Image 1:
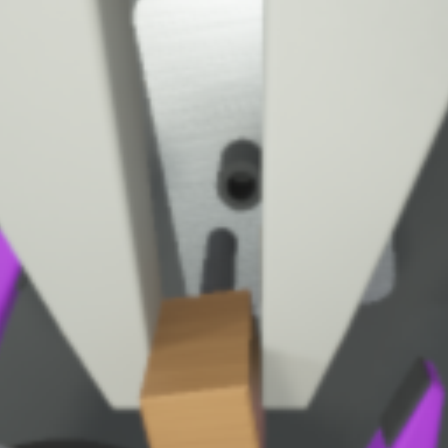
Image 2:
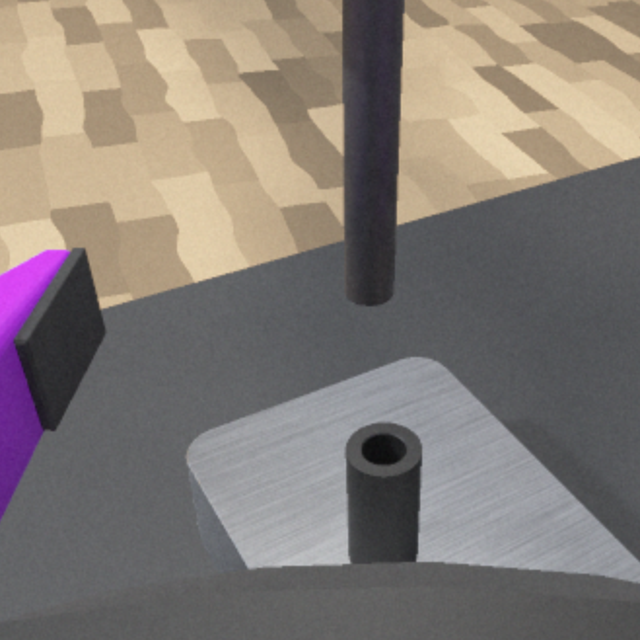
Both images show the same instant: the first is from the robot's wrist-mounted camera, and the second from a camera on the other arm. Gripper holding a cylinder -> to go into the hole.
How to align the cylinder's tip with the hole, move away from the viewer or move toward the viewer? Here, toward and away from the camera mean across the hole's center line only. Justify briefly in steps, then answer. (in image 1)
Image 1: tip at (222, 241), hole at (241, 186)
Image 2: tip at (369, 293), hole at (384, 448)
Let g be the gap along the axis, d the offset away from image 1's camera, and s the offset to the right in image 1
s ≈ -3.0 mm
In image 1 it looks 10.6 mm out along the axis: 0.25 g + 0.97 d + 0.03 s = 10.6
In image 2 it looks 19.1 mm out along the axis: 0.71 g - 0.67 d + 0.2 s = 19.1
Solving: g = 30.7 mm, d = 3.1 mm
Answer: toward

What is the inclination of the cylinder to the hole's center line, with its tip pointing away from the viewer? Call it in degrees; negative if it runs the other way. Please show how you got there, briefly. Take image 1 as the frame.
Tip at (222, 241)
50 mm back along its center line: (210, 361)
If it were straight, that would be at (210, 347)
The difference has a component of 14.3 px away from the viewer
At about 6.12 px/mm, that's 14.3 / 6.12 = 2.3 mm
Its tail end leans asin(2.3 / 50) = 3° that way, so its tip points toward the viewer
Answer: -3

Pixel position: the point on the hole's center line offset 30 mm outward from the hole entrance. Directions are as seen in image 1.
(238, 226)

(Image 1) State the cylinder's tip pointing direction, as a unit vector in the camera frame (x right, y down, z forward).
[0.00, -0.51, 0.86]

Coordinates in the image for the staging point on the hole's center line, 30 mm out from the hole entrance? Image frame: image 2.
(385, 279)

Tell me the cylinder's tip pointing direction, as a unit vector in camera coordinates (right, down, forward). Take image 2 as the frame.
[-0.07, 0.77, 0.63]

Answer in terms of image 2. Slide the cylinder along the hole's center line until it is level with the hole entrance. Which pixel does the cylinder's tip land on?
(370, 467)

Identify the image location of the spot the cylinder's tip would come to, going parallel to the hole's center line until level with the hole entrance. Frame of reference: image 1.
(226, 199)

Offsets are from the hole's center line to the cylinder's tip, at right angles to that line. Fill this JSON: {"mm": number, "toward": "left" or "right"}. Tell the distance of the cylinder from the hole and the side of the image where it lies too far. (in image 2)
{"mm": 2.0, "toward": "left"}

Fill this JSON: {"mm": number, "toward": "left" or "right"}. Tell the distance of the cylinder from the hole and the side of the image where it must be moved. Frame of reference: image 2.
{"mm": 2.0, "toward": "right"}
